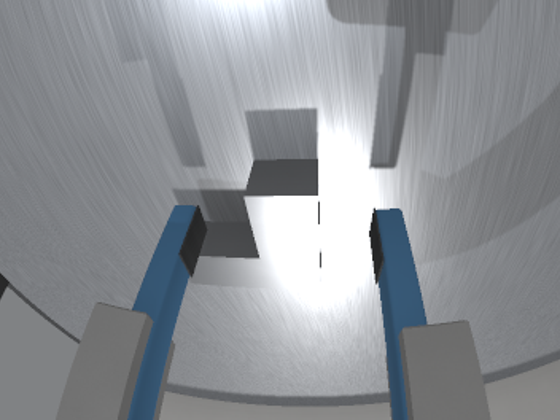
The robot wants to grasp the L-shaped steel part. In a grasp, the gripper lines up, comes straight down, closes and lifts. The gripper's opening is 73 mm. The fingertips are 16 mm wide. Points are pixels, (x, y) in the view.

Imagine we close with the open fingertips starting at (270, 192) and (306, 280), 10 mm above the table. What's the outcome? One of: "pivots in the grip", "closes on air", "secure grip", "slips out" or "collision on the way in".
collision on the way in
